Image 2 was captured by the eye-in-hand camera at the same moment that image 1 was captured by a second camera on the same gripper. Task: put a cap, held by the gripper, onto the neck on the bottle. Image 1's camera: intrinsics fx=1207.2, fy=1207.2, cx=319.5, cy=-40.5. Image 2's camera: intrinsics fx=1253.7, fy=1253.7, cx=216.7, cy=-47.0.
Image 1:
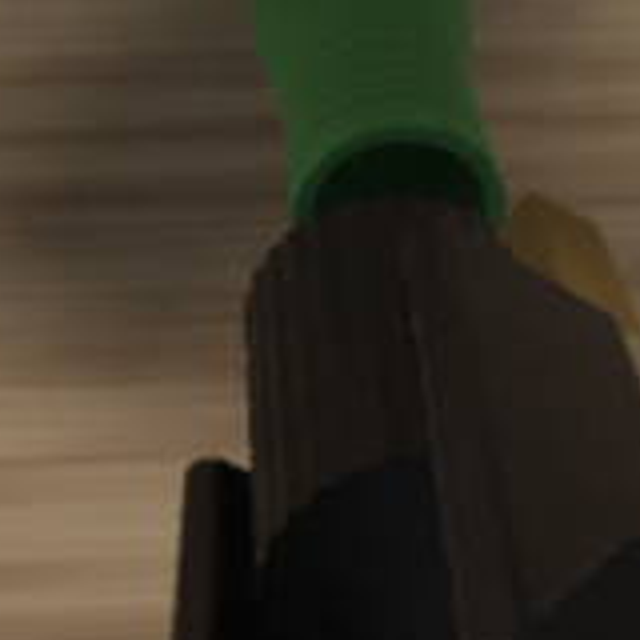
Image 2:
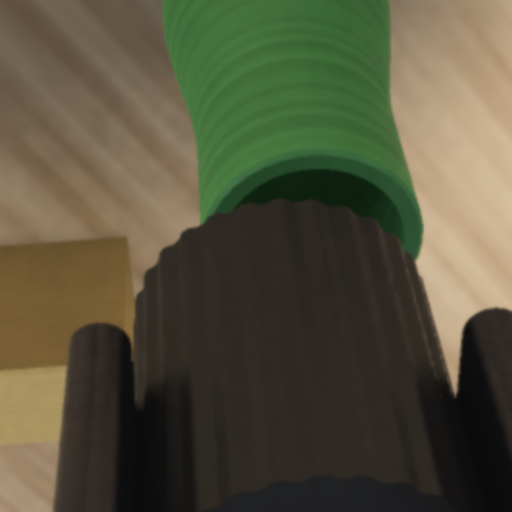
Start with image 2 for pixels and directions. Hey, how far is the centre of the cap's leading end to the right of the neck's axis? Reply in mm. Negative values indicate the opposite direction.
-4.2
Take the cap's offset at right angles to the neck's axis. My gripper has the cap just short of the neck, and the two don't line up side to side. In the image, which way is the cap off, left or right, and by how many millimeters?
Left, 4.2 mm
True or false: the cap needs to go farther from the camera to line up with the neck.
True
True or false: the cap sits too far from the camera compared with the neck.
False
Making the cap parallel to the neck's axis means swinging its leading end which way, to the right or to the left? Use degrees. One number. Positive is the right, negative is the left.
1
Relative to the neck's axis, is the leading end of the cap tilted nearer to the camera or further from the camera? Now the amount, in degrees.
nearer, 1 deg
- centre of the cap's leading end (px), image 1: (384, 307)
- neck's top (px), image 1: (399, 214)
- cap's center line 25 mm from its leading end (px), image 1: (425, 522)
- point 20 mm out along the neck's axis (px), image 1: (425, 353)
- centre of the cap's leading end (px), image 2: (280, 313)
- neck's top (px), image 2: (312, 243)
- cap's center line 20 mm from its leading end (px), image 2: (303, 490)
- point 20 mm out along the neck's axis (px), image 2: (337, 391)
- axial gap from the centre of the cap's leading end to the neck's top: 10.1 mm
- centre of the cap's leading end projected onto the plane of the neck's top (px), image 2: (271, 243)
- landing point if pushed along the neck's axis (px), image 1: (373, 240)
